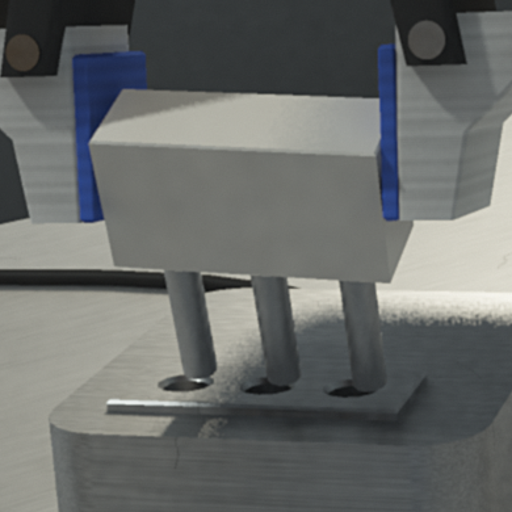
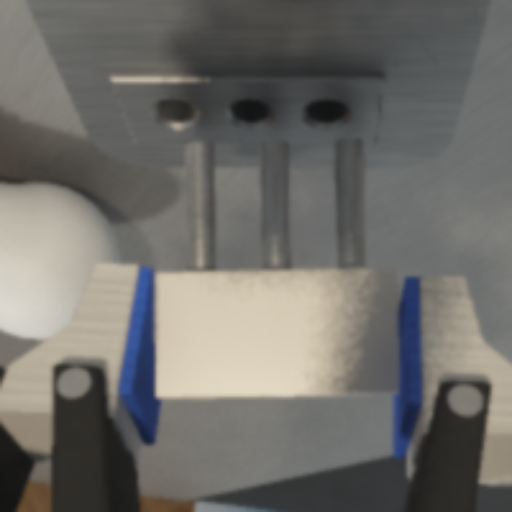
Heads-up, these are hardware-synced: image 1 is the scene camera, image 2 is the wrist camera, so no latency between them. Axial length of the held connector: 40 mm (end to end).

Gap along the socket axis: 2.9 mm

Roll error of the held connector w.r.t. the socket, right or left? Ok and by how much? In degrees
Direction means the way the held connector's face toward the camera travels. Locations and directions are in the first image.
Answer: Left, 1°
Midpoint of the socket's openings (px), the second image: (250, 114)
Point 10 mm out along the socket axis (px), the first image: (262, 315)
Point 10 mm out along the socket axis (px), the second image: (247, 169)

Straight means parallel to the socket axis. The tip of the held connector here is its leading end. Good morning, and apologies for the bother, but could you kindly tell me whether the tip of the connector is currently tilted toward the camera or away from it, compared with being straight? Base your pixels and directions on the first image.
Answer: Away

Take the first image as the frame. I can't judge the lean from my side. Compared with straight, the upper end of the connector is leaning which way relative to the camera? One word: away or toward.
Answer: toward
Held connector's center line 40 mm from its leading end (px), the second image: (278, 392)

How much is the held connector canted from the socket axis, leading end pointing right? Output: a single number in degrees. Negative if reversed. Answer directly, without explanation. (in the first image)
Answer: 4

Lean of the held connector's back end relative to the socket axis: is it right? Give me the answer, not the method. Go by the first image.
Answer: No
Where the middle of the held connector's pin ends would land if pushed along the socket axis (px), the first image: (285, 394)
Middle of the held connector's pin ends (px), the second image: (274, 143)

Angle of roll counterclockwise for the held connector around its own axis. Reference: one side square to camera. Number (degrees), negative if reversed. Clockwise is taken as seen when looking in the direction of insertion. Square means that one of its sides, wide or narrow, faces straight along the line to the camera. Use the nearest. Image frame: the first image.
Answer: -21
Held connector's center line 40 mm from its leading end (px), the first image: (244, 121)

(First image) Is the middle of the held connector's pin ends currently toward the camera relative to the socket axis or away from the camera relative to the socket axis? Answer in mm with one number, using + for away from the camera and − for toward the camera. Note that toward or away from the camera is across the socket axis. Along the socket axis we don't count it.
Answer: -4.7

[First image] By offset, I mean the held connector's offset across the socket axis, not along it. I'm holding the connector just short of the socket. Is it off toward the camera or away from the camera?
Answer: It's off toward the camera.
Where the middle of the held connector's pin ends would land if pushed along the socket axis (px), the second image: (274, 128)
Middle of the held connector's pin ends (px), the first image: (284, 374)
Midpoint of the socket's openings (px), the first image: (267, 385)
